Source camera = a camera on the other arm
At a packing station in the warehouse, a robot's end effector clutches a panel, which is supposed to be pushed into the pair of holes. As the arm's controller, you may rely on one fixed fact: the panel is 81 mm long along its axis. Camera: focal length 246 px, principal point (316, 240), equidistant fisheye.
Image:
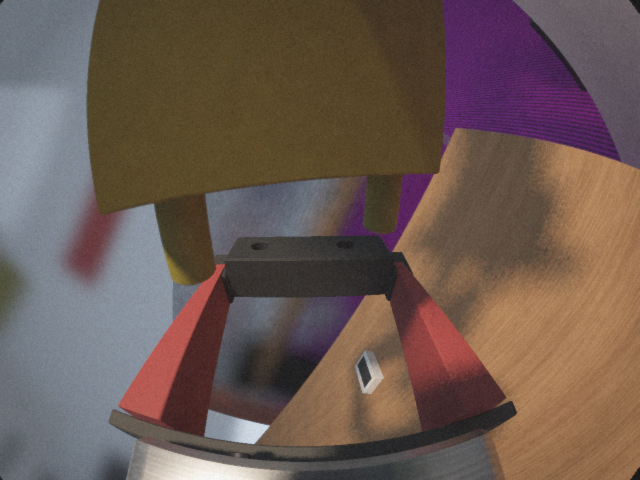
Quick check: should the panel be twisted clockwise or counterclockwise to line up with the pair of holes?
clockwise
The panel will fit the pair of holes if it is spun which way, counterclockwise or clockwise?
clockwise
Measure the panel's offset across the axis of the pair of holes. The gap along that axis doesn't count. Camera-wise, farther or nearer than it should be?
Nearer
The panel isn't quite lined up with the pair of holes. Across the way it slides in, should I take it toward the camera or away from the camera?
away
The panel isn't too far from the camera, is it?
No, it isn't.
